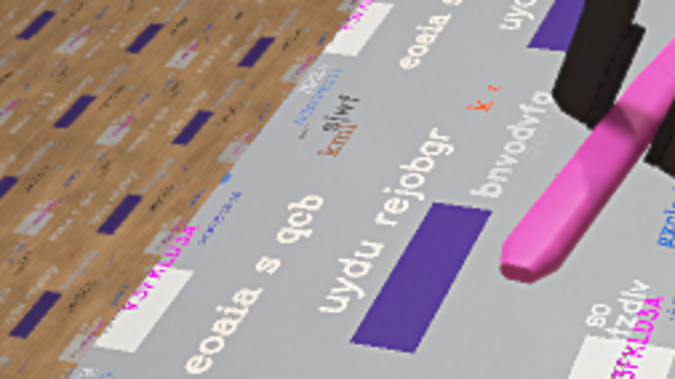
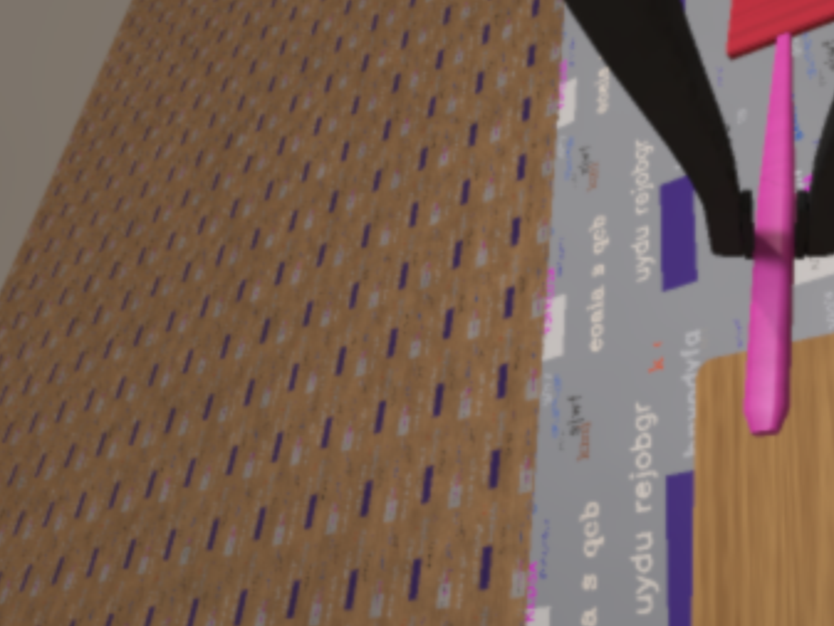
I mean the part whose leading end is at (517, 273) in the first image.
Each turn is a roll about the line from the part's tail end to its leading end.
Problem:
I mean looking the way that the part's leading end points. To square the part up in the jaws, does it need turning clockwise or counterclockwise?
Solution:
counterclockwise

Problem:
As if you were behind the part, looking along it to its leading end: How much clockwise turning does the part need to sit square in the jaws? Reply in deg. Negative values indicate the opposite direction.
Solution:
-25.1
